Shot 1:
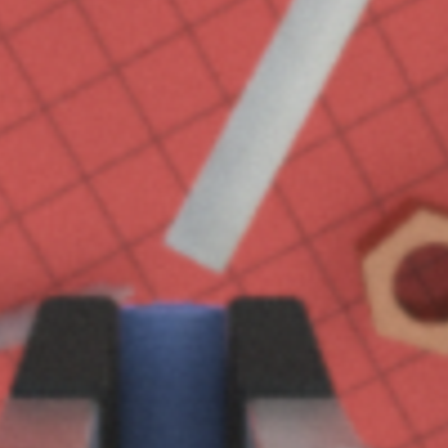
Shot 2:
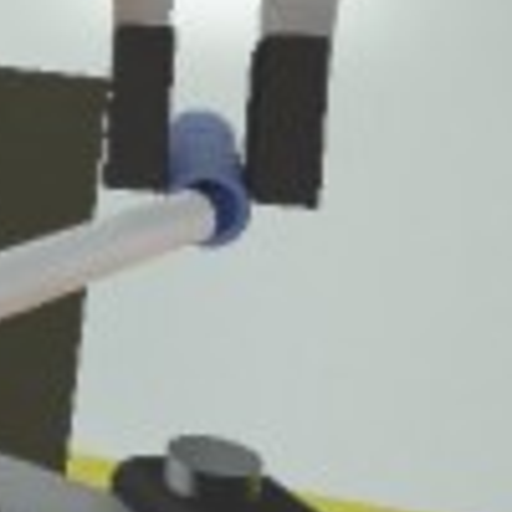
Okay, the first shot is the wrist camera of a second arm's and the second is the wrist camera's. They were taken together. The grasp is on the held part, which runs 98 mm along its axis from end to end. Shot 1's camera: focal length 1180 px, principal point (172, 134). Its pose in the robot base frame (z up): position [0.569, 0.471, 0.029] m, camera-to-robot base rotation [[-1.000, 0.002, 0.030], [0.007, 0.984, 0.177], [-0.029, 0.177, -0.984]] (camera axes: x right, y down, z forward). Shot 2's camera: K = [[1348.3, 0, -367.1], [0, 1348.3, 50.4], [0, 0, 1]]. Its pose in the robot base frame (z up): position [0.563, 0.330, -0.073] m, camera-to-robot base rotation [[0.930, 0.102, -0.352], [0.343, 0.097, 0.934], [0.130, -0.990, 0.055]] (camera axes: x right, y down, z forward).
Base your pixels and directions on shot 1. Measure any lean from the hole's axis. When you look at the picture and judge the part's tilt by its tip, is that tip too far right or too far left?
The tip is too far left.

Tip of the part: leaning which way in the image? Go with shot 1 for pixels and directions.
Left
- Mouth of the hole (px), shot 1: (172, 307)
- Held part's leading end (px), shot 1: (192, 258)
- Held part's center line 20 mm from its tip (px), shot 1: (294, 66)
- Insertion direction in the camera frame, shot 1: [0.00, 1.00, -0.07]
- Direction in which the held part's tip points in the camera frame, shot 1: [-0.48, 0.88, -0.07]
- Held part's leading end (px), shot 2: (190, 216)
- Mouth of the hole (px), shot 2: (206, 208)
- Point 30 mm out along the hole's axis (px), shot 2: (215, 286)
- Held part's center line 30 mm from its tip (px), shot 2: (45, 268)
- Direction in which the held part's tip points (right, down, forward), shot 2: [0.76, -0.10, 0.64]
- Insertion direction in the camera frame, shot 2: [0.36, -0.15, 0.92]
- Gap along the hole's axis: 0.44 cm
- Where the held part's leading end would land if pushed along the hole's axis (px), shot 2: (190, 206)
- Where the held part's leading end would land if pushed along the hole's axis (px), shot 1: (192, 307)

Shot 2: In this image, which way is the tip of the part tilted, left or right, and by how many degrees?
Right, 28 degrees

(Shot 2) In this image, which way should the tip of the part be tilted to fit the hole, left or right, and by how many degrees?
Left, 28 degrees
